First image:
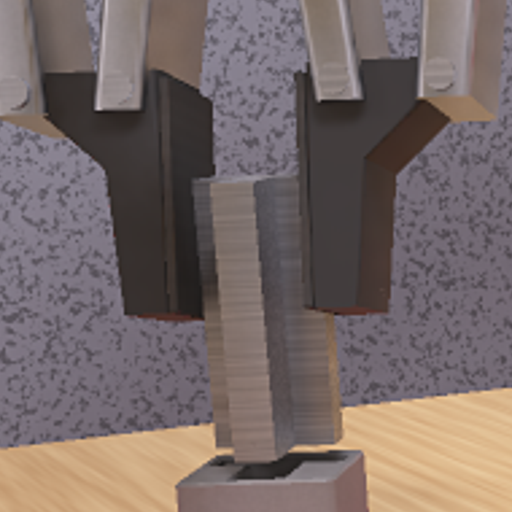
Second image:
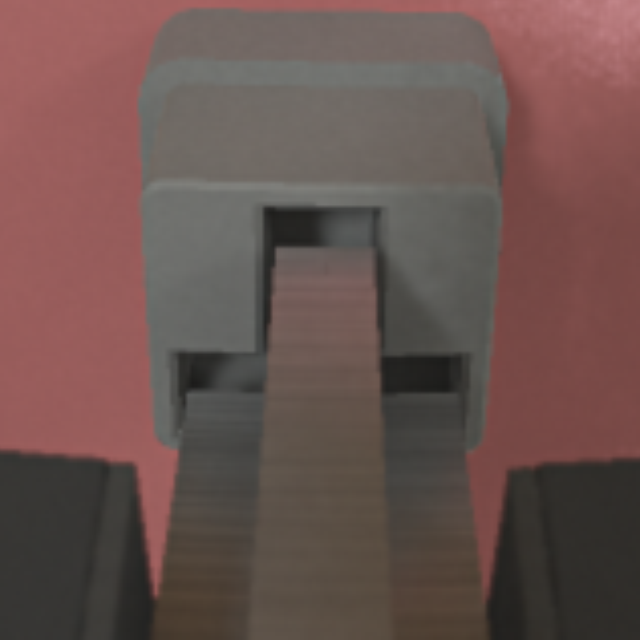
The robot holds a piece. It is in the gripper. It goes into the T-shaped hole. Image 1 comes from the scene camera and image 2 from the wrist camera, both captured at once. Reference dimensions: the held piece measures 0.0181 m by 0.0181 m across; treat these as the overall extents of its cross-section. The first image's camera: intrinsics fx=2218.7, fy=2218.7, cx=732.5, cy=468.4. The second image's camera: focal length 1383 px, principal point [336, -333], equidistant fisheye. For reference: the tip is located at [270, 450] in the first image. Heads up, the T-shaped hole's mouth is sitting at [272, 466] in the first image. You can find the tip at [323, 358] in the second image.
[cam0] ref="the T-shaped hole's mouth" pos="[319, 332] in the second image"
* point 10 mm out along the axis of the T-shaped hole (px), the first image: [266, 399]
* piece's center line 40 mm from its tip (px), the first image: [247, 180]
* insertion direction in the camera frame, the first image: [0.04, 0.98, 0.19]
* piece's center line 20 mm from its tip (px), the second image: [321, 570]
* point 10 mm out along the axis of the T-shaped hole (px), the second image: [318, 425]
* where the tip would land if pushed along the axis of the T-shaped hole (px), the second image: [323, 339]
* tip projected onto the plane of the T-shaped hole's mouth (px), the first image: [271, 465]

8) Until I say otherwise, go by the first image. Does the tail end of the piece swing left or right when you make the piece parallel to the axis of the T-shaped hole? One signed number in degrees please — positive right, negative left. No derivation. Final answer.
0.0

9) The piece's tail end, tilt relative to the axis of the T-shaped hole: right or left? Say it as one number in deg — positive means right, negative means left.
0.0
